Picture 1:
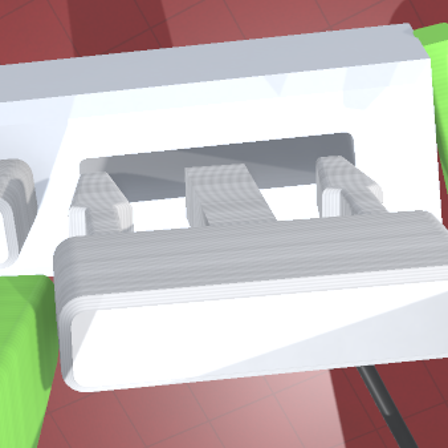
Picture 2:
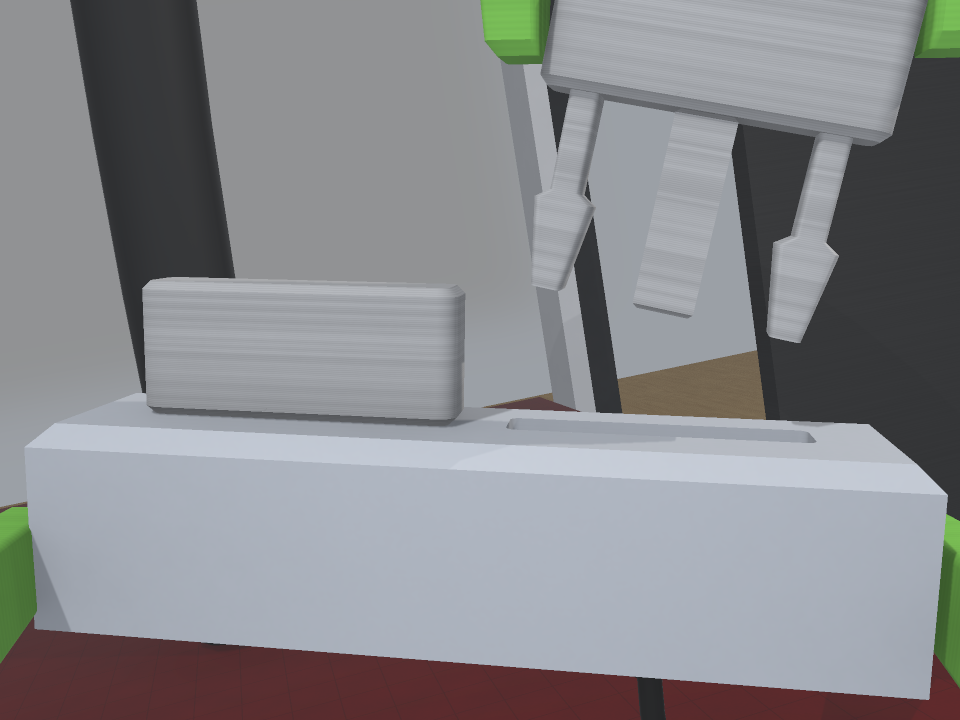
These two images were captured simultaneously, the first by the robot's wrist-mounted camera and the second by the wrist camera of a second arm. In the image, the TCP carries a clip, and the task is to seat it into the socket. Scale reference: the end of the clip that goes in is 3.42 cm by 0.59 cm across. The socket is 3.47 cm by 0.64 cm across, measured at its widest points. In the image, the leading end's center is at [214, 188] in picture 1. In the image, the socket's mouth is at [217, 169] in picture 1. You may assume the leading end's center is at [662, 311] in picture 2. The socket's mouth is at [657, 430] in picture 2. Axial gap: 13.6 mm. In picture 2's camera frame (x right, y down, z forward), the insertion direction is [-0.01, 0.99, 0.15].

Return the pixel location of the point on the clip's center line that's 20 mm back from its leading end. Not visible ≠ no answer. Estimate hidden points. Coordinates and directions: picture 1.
[245, 253]
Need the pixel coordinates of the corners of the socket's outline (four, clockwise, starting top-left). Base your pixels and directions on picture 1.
[77, 159], [353, 131], [357, 179], [84, 207]
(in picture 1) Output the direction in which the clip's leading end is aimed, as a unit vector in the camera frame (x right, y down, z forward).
[-0.18, -0.24, 0.95]
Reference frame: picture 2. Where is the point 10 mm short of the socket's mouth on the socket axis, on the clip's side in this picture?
[660, 344]
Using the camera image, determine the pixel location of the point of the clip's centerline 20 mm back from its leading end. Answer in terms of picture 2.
[702, 137]
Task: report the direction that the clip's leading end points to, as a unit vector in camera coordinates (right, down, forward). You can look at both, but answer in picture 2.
[-0.19, 0.96, 0.19]
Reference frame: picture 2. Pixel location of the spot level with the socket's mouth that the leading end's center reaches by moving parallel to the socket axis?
[657, 426]
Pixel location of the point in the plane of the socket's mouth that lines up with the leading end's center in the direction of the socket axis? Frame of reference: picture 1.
[216, 153]
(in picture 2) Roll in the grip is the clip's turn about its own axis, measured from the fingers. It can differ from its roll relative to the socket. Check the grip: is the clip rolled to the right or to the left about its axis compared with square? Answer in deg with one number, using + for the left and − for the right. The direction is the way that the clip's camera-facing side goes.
2
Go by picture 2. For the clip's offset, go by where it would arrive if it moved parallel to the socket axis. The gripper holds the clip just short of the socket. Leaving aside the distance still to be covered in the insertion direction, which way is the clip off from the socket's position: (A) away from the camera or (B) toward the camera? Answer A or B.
A
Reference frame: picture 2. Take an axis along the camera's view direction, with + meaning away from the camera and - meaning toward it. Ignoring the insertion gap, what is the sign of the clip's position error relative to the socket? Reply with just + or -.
+
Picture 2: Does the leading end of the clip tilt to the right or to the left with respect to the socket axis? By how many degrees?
10° left
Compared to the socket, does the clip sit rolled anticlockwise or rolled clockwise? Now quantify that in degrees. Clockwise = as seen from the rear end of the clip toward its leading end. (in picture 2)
5° clockwise
